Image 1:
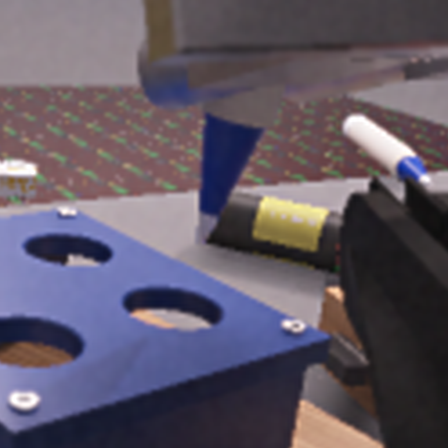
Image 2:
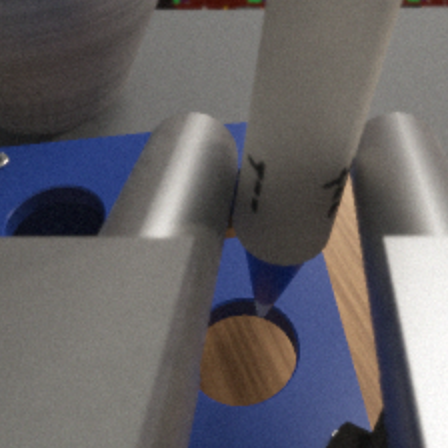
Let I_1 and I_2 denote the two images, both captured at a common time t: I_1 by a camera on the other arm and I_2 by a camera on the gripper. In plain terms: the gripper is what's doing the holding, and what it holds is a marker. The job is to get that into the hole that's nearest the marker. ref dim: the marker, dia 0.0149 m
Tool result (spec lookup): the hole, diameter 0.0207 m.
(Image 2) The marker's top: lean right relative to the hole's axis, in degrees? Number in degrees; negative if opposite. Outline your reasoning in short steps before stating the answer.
Lower end at [261, 313]
50 mm back along its center line: [307, 112]
If it were straight, that would be at [266, 92]
The difference has a component of 39.9 px right
At about 7.64 px/mm, that's 39.9 / 7.64 = 5.2 mm
Its top leans asin(5.2 / 50) = 6° that way, so its lower end points left
Answer: 6
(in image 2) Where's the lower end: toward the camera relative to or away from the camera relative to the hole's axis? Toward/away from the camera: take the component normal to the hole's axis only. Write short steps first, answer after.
Image 2: lower end at [261, 313], hole at [242, 348]
Image 1: lower end at [200, 243], hole at [173, 306]
Let g be the gap along the axis, d the offset away from image 2's camera, and s the offset to the right in image 2
s ≈ 3.4 mm
In image 2 it looks 5.5 mm out along the axis: 0.51 g + 0.86 d - 0.02 s = 5.5
In image 1 it looks 13.2 mm out along the axis: 0.93 g + 0.31 d + 0.23 s = 13.2
Solving: g = 14.0 mm, d = -1.8 mm
Answer: toward
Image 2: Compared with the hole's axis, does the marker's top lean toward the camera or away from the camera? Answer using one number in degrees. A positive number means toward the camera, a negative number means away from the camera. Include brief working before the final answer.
If it were straight, the marker would be seen about 33° from end-on
It's seen about 30° from end-on
Its top leans 33 - 30 = 3° toward the camera, so its lower end points away from the camera
Answer: 3
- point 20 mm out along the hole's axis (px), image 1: [185, 213]
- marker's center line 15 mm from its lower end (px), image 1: [220, 172]
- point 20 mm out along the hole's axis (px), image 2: [242, 283]
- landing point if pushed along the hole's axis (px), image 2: [260, 357]
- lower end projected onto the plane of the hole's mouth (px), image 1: [191, 308]
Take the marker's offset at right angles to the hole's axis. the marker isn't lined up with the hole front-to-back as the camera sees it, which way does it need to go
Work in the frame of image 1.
forward, toward the camera
